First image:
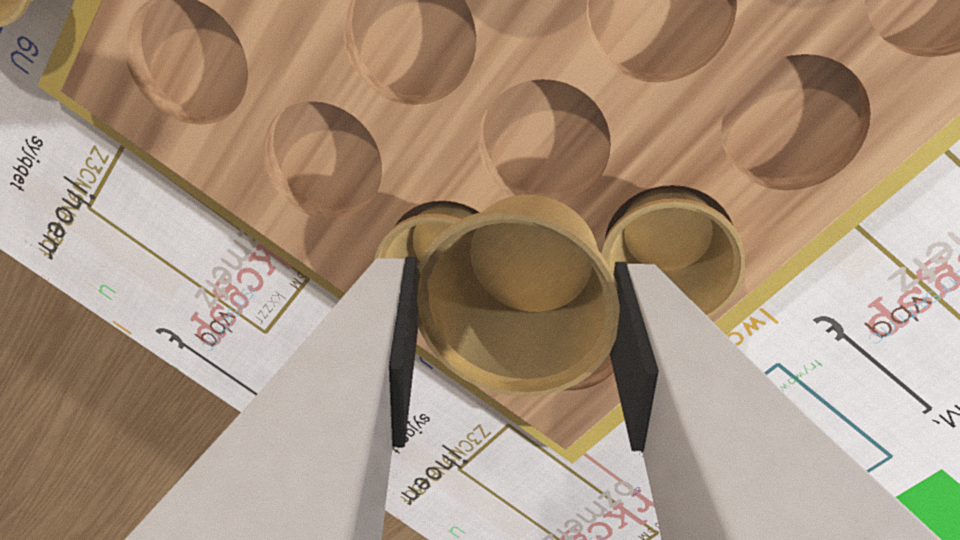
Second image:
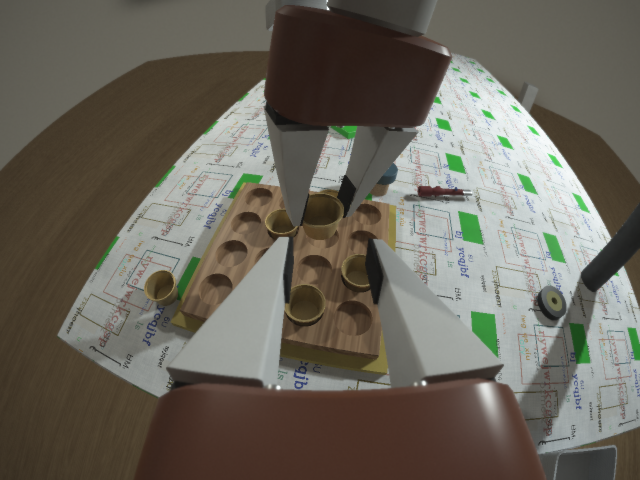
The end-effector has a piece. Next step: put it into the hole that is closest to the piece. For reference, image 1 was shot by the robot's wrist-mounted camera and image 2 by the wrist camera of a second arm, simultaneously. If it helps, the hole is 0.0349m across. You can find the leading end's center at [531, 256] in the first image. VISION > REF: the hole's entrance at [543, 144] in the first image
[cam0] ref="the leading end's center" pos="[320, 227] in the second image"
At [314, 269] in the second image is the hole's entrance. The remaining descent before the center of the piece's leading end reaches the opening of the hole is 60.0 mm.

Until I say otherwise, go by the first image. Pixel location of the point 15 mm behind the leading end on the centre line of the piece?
[519, 292]

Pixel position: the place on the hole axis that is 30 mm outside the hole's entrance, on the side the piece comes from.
[531, 189]

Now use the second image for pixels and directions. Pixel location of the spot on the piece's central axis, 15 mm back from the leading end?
[319, 214]

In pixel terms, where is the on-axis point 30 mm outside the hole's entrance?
[315, 250]

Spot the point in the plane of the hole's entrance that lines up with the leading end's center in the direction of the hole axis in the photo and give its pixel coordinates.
[317, 269]

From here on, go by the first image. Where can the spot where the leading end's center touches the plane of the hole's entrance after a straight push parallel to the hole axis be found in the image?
[555, 150]

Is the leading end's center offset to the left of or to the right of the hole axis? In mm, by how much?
3.4 mm right

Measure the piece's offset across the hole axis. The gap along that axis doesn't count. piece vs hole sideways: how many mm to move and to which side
3.4 mm, left

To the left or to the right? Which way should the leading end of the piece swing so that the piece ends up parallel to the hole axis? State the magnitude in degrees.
3° left

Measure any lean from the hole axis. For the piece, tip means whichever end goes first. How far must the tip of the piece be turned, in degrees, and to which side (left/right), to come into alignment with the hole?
3 degrees, left

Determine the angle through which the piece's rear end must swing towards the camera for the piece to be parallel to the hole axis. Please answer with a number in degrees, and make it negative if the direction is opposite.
-1

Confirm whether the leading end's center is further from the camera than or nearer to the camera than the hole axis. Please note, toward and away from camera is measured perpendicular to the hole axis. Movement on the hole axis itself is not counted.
Further

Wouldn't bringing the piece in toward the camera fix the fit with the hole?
Yes

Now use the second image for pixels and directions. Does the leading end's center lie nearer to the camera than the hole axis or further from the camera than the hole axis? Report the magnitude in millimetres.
0.2 mm further

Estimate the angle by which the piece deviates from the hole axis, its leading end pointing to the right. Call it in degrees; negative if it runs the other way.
3

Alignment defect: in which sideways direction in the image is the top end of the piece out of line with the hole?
Left
